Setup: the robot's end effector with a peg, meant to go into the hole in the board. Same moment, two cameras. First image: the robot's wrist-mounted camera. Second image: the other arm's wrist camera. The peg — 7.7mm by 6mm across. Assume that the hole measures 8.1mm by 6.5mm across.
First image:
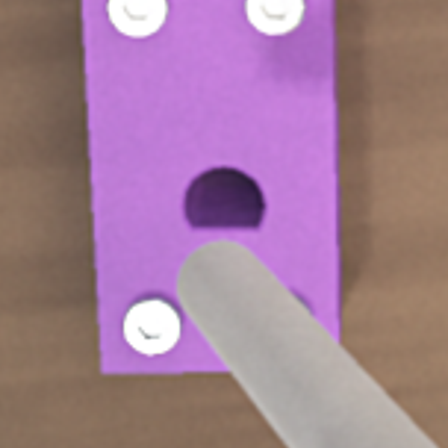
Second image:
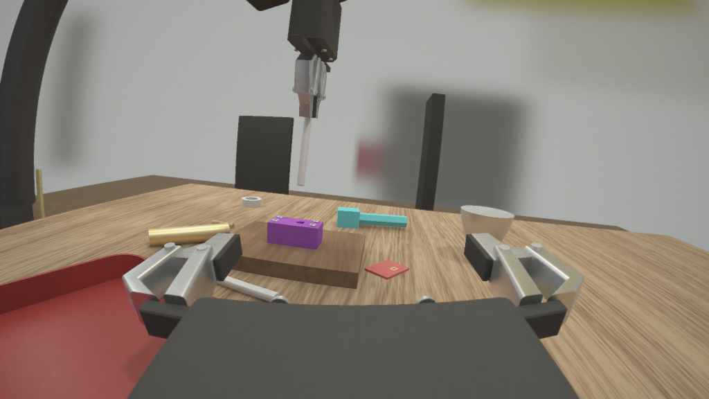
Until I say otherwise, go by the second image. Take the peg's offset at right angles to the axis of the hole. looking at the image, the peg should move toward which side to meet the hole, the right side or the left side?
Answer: the right side
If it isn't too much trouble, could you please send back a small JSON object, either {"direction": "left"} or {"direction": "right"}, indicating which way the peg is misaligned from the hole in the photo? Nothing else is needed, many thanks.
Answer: {"direction": "left"}
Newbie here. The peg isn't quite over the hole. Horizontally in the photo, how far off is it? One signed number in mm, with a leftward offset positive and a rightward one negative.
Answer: +1.8 mm
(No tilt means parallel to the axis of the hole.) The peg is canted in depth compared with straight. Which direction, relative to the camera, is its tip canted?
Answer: Toward the camera
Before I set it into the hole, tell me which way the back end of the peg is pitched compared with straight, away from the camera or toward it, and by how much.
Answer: Away from the camera by 17°
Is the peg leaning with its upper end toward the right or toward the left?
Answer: Its upper end is leaning toward the right.
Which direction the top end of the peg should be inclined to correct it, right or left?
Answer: It should be inclined to the left.
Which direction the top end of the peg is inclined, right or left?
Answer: It is inclined to the right.
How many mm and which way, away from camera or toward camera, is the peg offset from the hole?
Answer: 2.5 mm away from the camera.
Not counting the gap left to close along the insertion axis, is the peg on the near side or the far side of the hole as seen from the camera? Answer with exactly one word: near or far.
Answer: far
